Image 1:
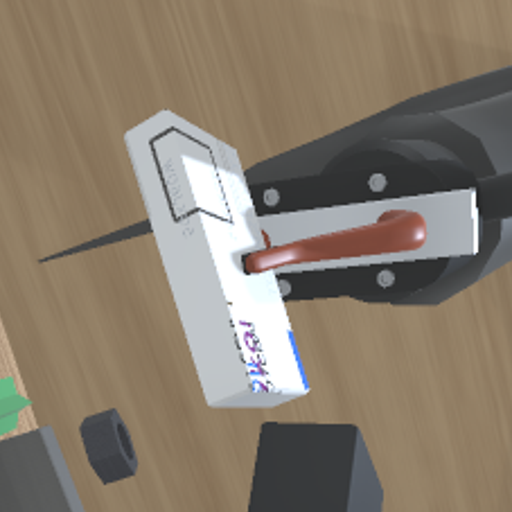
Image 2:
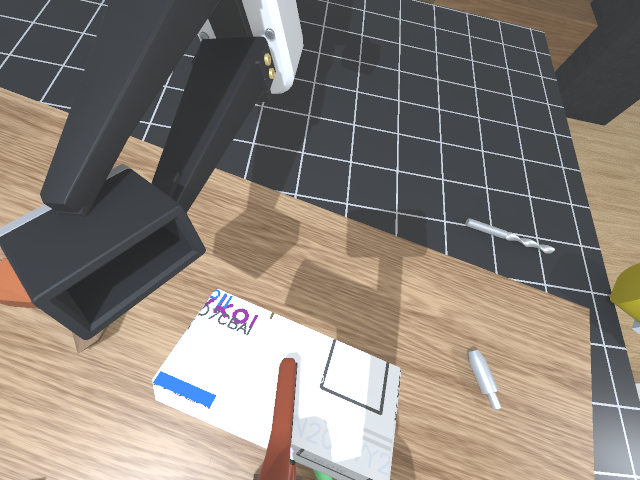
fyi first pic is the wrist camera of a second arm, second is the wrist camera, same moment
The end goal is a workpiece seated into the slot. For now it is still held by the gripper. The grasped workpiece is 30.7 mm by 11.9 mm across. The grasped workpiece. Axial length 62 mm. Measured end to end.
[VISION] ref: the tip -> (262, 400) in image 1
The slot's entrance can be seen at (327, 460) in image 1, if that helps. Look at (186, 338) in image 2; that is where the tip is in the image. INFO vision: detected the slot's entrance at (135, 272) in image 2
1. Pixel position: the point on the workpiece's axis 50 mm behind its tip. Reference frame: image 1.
(198, 191)
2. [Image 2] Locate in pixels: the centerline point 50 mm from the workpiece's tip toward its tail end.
(347, 409)
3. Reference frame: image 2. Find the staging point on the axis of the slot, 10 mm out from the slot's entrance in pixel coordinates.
(153, 291)
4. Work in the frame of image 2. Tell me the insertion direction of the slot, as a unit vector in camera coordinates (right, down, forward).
[-0.74, -0.44, 0.50]
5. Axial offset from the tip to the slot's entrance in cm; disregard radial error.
1.49 cm
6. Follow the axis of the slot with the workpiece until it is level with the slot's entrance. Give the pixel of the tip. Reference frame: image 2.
(160, 310)
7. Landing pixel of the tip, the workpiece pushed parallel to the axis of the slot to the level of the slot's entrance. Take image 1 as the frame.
(253, 459)
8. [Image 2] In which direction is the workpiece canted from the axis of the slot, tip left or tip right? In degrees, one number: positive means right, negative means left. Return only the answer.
-21
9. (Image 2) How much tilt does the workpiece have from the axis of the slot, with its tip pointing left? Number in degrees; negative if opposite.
21
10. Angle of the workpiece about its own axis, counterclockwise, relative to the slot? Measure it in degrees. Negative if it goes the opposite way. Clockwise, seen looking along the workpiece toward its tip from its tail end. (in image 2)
-13
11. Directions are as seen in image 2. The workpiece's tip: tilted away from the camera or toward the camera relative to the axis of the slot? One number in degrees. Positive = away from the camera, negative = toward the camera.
-22
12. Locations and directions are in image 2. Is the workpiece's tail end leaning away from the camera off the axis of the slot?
Yes
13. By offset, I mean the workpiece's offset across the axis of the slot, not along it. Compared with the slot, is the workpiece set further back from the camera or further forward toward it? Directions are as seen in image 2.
Further back
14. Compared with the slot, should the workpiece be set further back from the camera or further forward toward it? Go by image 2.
Further forward
